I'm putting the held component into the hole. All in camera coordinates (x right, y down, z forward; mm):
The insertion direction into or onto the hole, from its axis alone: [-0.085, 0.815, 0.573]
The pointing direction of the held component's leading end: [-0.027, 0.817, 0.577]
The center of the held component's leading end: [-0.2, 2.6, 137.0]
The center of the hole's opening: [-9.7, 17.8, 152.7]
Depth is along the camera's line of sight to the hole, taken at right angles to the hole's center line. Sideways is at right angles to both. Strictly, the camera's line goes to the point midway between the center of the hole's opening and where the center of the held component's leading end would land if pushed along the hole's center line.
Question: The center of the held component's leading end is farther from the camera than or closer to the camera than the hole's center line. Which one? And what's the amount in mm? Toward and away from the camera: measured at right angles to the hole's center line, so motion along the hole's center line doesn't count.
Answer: 4 mm closer

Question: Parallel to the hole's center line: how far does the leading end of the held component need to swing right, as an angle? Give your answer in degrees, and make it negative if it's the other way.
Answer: -3

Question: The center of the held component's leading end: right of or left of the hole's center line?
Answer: right

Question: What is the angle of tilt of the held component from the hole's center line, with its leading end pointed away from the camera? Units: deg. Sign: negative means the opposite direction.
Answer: 0
